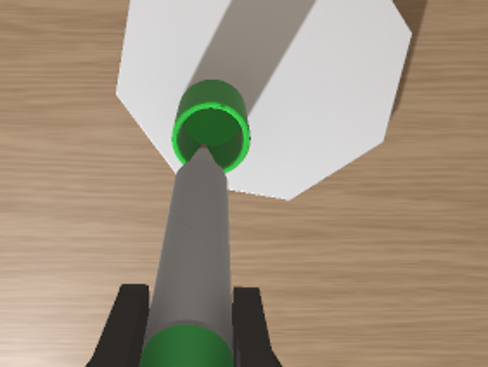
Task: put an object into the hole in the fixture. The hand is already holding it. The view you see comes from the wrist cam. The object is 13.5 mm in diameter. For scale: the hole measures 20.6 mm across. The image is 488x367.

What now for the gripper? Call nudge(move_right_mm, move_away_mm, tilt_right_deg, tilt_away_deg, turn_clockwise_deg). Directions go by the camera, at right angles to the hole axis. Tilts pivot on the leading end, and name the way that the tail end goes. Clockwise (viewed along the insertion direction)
nudge(2.1, 0.1, 0, 0, 0)
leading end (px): (203, 145)
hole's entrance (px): (211, 139)
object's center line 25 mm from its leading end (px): (201, 182)
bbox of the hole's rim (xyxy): [178, 108, 243, 170]
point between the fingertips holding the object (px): (190, 306)
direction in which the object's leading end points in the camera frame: [0.00, -0.22, 0.98]
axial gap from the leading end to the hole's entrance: 5.8 mm
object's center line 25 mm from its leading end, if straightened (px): (201, 182)
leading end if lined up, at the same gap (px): (210, 146)
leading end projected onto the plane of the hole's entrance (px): (204, 139)
